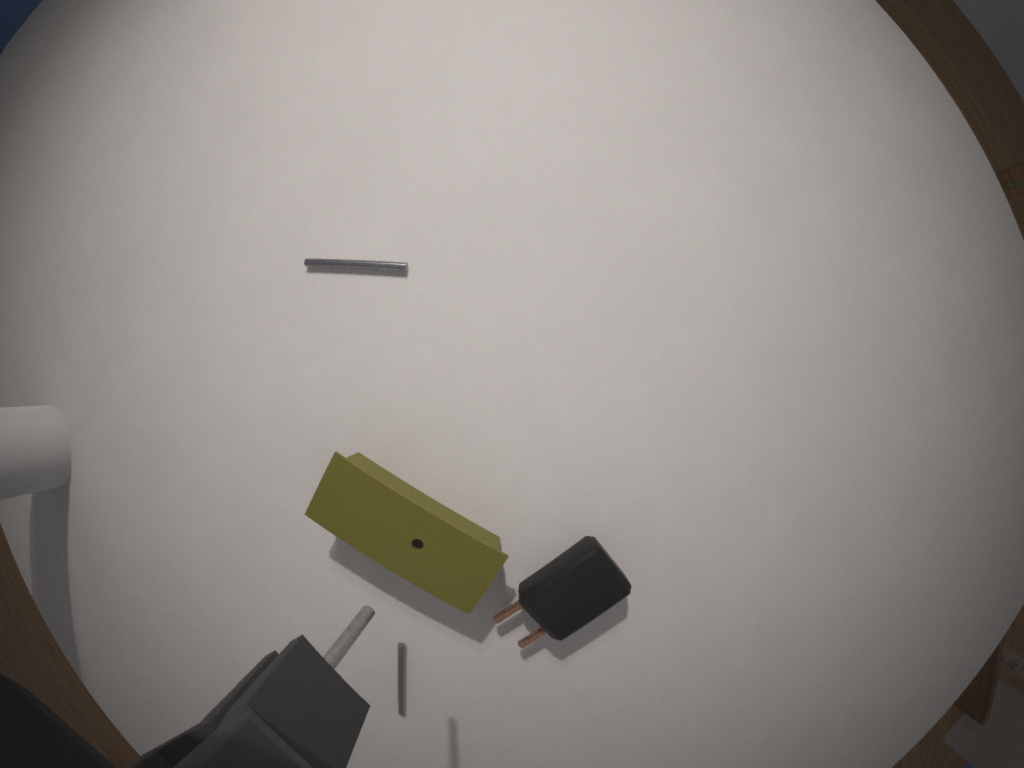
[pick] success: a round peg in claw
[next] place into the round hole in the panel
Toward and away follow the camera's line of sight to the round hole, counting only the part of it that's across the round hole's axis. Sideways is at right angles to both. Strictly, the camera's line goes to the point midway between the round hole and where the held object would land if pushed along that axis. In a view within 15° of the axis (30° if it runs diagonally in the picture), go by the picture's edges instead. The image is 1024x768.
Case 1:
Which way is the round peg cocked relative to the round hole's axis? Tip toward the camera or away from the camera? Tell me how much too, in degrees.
Toward, 8.8°

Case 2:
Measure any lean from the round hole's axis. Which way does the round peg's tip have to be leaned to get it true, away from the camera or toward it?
Away

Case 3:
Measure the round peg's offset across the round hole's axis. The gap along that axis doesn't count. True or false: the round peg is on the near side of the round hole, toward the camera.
True

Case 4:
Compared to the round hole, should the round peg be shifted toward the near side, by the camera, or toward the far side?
Toward the far side, 1 mm.

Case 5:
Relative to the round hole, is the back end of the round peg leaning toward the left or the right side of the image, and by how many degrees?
Toward the left side, 3.6 degrees

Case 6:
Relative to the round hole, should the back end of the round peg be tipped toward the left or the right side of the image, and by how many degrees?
Toward the right side, 3.6 degrees

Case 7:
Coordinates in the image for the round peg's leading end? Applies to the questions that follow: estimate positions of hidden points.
[368, 611]

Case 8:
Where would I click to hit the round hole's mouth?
[417, 544]

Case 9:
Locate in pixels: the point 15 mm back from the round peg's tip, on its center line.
[345, 641]

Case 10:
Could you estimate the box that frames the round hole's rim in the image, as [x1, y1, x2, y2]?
[411, 538, 423, 550]

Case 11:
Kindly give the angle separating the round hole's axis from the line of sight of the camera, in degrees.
24.7°

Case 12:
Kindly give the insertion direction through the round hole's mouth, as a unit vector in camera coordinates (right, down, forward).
[-0.01, -0.01, 1.00]

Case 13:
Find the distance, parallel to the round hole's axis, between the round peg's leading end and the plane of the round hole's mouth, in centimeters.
6.1 cm

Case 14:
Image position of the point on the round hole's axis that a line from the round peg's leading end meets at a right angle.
[374, 618]

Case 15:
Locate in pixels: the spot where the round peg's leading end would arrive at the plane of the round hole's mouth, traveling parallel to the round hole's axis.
[413, 539]
